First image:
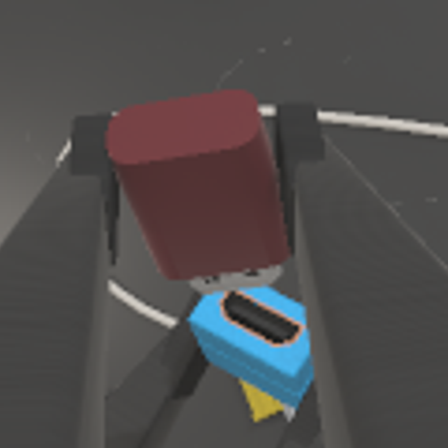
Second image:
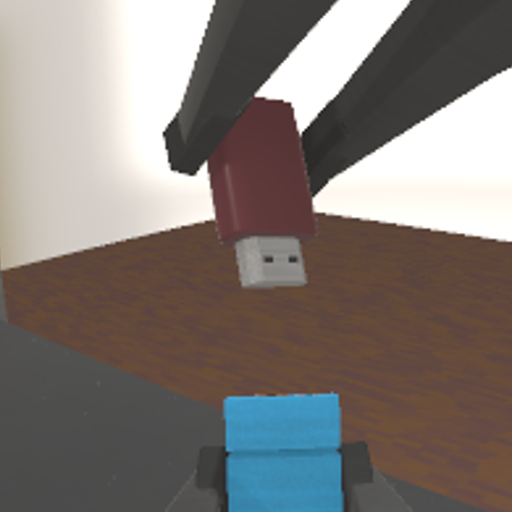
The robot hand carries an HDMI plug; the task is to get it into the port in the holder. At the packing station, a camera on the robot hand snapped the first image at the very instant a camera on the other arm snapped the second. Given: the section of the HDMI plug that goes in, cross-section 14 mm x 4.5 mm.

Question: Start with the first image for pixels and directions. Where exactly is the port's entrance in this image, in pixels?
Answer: (258, 319)
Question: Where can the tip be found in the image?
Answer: (236, 279)
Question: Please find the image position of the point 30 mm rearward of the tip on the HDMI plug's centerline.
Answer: (195, 162)
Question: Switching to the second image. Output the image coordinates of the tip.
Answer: (277, 284)
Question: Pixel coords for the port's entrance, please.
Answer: (281, 395)
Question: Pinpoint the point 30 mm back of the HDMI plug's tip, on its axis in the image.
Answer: (252, 142)
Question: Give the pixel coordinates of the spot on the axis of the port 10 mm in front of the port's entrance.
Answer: (279, 344)
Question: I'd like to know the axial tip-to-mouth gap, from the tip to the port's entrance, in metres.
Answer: 0.0216 m
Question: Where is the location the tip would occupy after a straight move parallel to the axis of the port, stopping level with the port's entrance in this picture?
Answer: (281, 395)
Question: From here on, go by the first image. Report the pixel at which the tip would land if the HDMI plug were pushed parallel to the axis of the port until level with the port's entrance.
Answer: (253, 327)
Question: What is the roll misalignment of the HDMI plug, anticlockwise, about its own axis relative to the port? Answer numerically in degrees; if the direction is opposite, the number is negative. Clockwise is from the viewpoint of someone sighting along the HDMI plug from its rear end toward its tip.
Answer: 38
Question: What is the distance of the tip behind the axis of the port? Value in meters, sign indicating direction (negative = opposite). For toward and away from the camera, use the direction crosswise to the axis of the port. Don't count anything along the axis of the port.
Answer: -0.0011
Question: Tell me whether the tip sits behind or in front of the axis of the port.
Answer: in front
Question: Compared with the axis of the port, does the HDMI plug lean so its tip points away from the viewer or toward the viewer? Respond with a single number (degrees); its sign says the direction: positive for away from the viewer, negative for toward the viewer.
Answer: -10
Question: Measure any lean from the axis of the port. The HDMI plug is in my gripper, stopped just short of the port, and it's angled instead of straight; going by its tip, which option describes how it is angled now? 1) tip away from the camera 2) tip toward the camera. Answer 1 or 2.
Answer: 2
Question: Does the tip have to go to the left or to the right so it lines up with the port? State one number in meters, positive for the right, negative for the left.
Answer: 0.0013
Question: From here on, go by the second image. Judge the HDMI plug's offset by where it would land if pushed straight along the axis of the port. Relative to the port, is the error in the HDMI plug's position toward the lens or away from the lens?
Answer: Toward the lens
